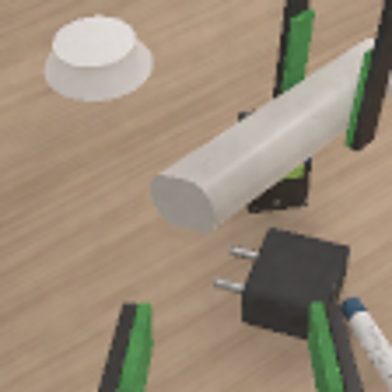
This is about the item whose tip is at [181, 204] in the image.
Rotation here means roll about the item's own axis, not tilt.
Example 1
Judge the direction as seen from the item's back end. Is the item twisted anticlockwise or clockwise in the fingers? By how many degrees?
20° clockwise

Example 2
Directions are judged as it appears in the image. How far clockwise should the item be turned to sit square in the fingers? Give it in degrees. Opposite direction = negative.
20
